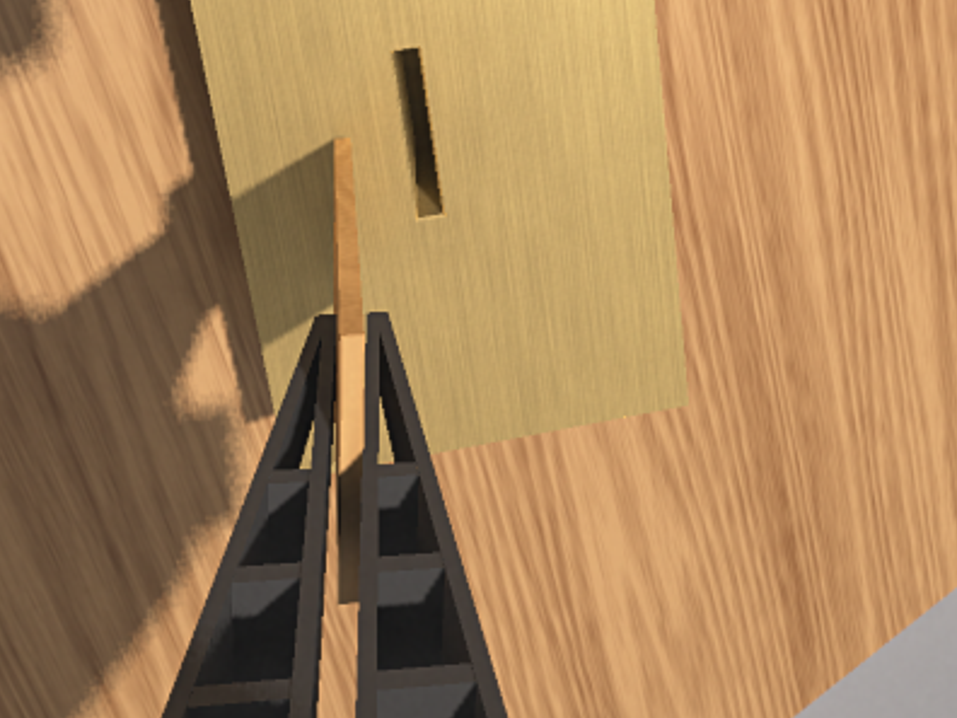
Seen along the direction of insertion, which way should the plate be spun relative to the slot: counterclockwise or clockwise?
It should be spun counterclockwise.
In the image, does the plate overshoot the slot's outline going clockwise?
Yes.
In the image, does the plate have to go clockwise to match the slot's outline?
No.
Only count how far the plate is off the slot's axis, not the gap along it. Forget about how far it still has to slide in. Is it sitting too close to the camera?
No
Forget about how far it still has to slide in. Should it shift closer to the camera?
Yes
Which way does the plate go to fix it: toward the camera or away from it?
Toward the camera, 13.7 mm.
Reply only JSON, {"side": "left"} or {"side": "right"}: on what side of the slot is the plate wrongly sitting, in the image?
{"side": "left"}
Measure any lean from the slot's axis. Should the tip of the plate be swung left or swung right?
It should be swung right.
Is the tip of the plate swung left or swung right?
It's swung left.
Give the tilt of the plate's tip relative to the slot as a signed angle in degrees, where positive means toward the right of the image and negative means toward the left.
-3°
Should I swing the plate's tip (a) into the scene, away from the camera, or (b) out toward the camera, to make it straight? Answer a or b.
b
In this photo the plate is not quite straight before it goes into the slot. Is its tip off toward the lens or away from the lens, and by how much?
Away from the lens, 12°
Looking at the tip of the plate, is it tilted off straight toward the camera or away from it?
Away
